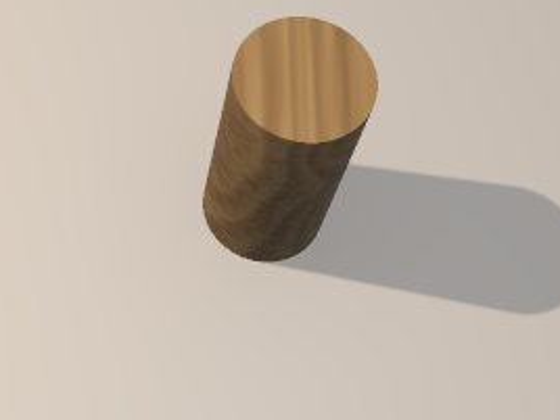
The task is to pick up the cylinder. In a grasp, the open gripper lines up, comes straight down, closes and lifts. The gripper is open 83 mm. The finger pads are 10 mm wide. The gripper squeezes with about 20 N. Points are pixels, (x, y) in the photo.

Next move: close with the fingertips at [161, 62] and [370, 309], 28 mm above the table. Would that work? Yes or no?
Yes
